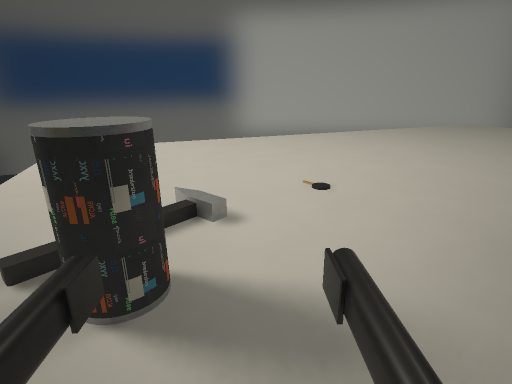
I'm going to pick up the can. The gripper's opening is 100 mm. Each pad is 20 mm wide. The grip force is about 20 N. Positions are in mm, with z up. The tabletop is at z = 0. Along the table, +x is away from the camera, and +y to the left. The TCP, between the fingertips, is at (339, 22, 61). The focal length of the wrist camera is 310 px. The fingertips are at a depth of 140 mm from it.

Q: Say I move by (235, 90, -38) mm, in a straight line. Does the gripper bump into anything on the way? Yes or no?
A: Yes

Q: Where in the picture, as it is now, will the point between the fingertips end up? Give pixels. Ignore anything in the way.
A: (166, 191)

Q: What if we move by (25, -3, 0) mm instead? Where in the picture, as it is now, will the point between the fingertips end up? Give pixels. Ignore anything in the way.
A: (226, 244)

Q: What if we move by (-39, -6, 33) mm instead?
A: (211, 248)

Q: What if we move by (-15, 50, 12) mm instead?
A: (79, 267)

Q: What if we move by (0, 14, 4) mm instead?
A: (181, 263)

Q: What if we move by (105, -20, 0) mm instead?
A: (256, 195)

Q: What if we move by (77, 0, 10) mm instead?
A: (227, 194)

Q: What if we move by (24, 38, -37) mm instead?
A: (155, 305)

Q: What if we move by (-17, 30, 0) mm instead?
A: (131, 295)
